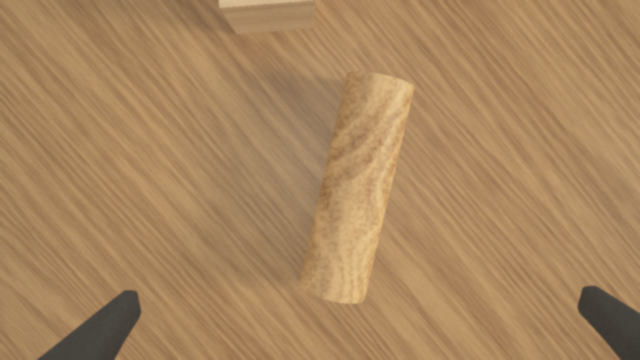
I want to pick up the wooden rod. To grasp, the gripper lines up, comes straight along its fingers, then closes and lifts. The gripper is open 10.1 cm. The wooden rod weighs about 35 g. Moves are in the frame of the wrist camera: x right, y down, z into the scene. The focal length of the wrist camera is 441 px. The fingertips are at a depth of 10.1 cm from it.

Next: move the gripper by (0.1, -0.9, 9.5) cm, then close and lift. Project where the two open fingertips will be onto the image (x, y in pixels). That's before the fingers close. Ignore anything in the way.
(229, 223) and (457, 221)

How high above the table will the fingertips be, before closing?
0.7 cm

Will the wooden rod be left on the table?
No
